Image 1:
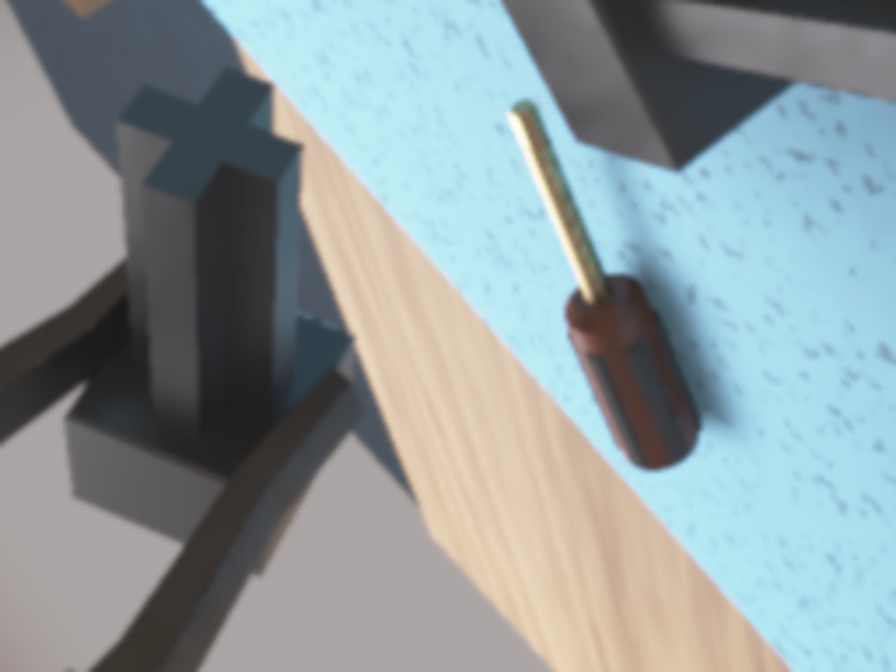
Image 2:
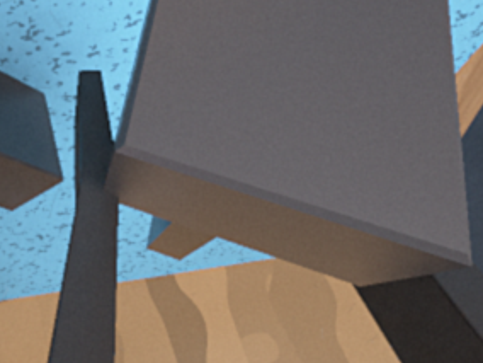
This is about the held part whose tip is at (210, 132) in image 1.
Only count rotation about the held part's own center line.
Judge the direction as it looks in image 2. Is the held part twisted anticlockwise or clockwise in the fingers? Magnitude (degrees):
Clockwise, 20°
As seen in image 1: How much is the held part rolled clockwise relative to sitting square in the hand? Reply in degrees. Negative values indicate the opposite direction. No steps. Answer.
-20
